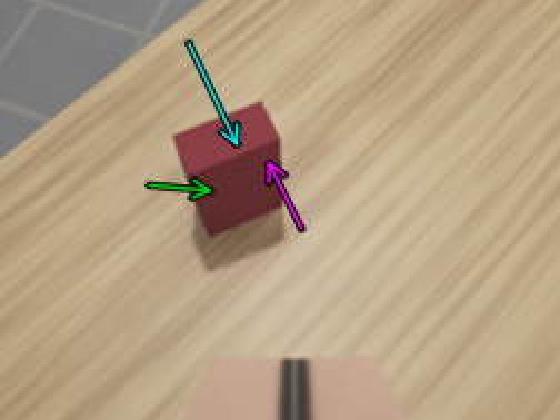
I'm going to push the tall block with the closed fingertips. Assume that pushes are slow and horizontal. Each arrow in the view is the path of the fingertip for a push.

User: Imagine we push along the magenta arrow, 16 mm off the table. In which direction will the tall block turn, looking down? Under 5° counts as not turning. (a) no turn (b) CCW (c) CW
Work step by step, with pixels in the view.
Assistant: The push goes from [301, 229] to [269, 163].
In the view, it goes mostly up.
The center of mass is at [233, 174]. Projected to the push's height, it's at [236, 189].
The push's line passes right of the center of mass.
Pushing up, right of the center of mass, turns it counterclockwise.
Answer: b
